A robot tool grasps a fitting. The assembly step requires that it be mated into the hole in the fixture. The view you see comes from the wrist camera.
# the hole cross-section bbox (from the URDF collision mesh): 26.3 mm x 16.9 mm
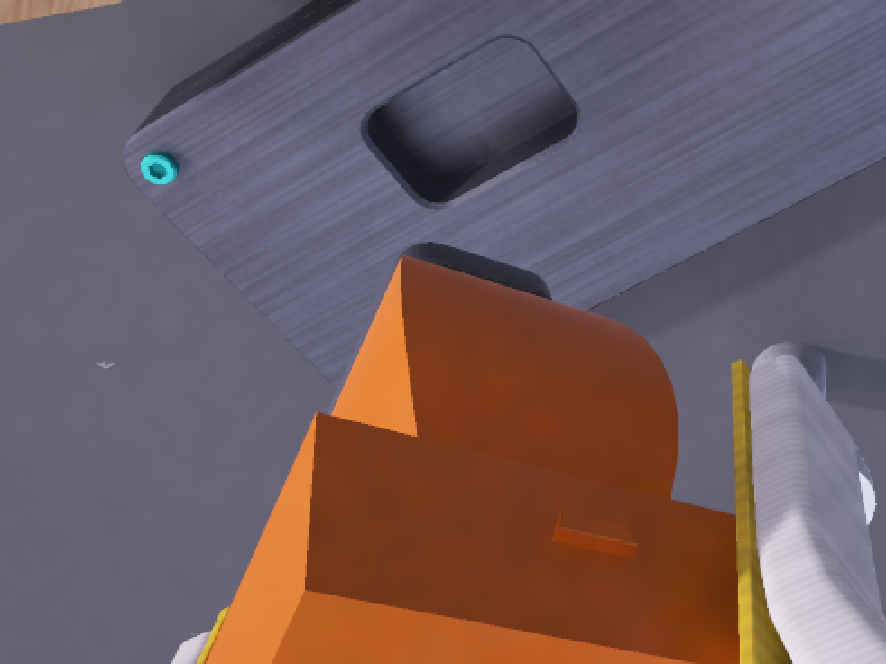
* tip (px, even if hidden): (435, 360)
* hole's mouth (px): (471, 125)
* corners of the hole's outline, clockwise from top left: (353, 124), (516, 29), (588, 127), (430, 214)
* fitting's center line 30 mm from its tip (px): (456, 554)
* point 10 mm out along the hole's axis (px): (460, 163)
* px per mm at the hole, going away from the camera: 6.5
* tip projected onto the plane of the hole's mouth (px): (490, 151)

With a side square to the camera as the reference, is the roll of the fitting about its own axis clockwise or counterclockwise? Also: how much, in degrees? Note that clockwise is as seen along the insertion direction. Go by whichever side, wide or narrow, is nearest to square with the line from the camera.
clockwise, 27°

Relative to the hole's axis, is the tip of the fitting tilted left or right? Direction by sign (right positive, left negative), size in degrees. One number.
-10

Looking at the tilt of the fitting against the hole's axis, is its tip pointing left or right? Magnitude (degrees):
left, 10°

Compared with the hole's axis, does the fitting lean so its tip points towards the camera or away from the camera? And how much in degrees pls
away, 12°

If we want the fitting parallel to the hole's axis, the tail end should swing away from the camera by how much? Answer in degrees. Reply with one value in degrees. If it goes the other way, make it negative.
12

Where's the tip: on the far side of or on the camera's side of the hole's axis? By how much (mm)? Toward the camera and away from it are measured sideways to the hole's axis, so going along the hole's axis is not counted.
far side, 3.1 mm

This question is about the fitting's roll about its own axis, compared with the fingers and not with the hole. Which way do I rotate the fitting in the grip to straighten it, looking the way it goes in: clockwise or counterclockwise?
clockwise

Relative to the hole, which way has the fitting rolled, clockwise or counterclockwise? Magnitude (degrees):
counterclockwise, 32°

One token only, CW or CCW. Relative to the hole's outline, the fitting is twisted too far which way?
CCW
